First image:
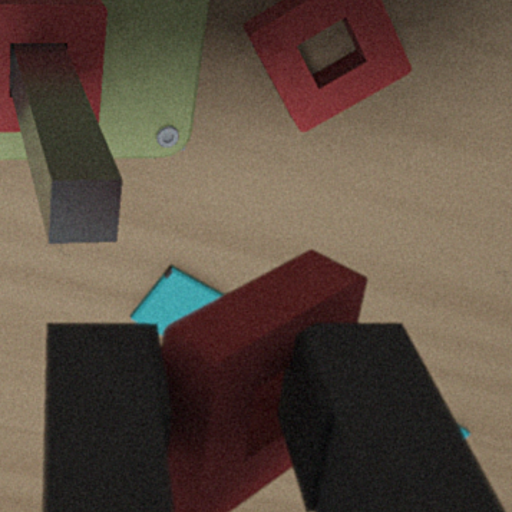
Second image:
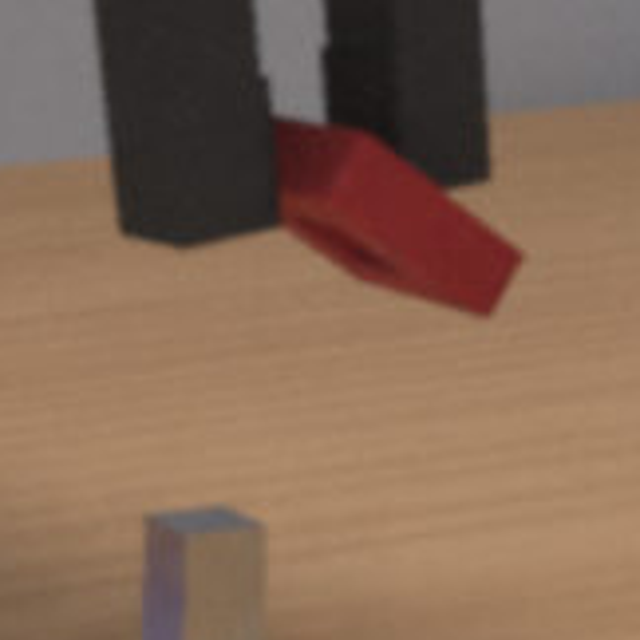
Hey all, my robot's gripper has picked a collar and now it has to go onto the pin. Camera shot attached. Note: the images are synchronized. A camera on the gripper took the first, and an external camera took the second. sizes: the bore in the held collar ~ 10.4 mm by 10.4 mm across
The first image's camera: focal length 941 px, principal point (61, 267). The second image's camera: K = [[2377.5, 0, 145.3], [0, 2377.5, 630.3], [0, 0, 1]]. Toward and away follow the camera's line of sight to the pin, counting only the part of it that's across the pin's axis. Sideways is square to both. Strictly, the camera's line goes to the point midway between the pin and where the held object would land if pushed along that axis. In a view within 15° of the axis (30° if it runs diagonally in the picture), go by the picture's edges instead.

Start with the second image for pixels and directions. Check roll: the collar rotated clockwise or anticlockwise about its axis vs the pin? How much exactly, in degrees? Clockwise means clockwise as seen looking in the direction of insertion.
anticlockwise, 3°
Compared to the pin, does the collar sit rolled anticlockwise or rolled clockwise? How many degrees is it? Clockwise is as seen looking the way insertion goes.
anticlockwise, 3°
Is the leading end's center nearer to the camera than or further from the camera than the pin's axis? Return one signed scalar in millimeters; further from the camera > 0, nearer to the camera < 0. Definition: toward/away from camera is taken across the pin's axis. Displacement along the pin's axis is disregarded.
1.5
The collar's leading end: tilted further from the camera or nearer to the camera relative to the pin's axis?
nearer
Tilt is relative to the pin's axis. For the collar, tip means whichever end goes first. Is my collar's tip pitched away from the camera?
No.
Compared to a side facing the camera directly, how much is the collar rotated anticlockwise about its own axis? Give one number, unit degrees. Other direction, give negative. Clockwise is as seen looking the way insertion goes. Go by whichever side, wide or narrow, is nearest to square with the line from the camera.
34
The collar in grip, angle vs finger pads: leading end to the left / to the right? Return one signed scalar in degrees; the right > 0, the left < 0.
-40
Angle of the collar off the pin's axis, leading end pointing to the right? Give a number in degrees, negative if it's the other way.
-28
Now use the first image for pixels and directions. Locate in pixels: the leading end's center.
(229, 371)
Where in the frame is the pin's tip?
(85, 212)
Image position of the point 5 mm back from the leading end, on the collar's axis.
(264, 394)
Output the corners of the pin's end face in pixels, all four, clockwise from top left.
(51, 180), (122, 179), (117, 242), (48, 243)
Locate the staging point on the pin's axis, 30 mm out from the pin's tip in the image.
(129, 344)
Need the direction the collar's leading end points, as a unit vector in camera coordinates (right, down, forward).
[-0.64, -0.43, 0.64]
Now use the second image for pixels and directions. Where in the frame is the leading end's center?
(344, 244)
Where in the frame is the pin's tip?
(205, 520)
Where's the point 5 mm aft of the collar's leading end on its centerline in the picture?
(368, 201)
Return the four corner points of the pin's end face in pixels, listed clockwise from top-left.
(144, 514), (223, 505), (267, 525), (186, 535)
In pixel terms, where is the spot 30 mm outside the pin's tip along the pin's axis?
(211, 229)
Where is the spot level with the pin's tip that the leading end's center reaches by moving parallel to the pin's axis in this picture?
(334, 519)
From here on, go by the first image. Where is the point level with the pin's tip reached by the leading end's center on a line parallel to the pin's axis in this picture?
(170, 245)
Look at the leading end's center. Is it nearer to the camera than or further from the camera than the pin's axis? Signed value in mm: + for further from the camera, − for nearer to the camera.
9.9
